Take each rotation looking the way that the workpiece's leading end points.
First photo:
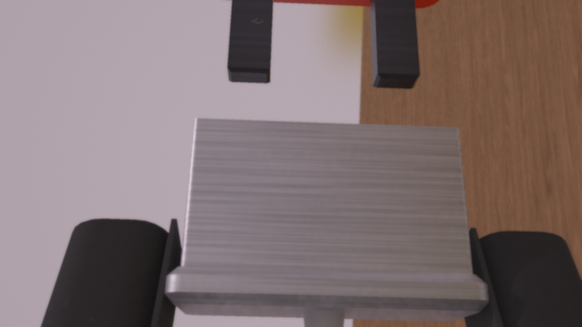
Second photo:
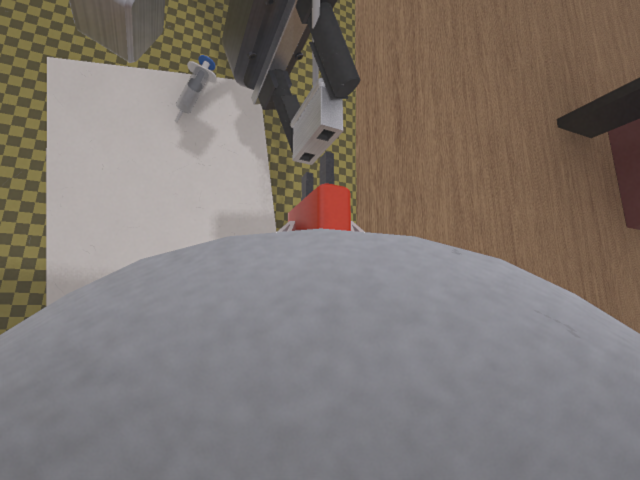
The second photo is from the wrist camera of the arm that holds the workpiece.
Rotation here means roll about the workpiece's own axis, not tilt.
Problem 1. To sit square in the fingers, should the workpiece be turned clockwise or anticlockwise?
Anticlockwise
